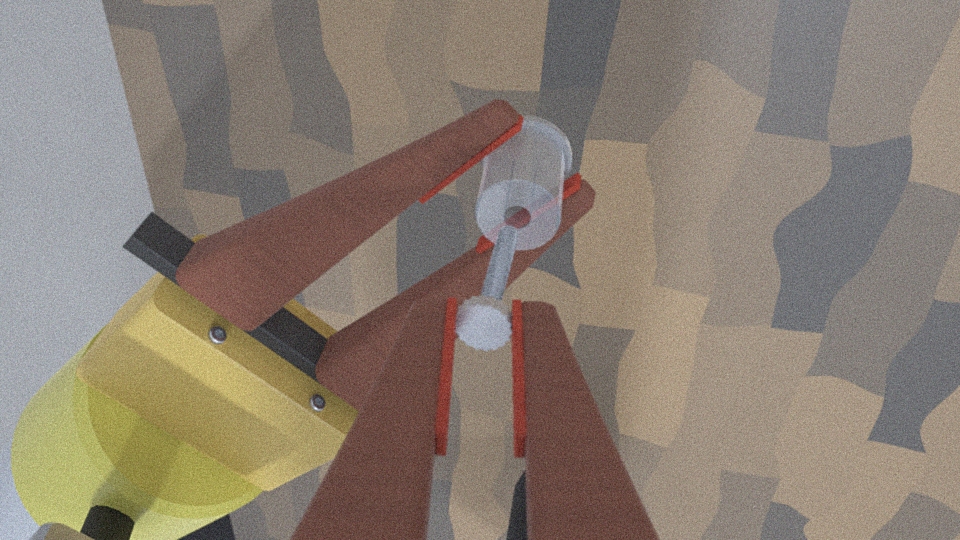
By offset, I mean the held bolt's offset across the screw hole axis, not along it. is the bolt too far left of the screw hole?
yes
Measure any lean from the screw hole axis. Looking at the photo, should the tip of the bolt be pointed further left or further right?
It should be pointed further left.
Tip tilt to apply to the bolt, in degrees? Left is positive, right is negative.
+3°
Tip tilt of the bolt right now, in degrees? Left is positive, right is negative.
-3°
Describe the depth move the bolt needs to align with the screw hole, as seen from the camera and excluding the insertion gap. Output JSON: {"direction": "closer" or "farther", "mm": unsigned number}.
{"direction": "closer", "mm": 2.3}
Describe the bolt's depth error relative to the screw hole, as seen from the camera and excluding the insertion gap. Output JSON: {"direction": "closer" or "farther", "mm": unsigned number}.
{"direction": "farther", "mm": 2.3}
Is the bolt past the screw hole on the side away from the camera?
Yes
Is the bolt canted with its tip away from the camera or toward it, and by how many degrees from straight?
Tip away from the camera, 5°
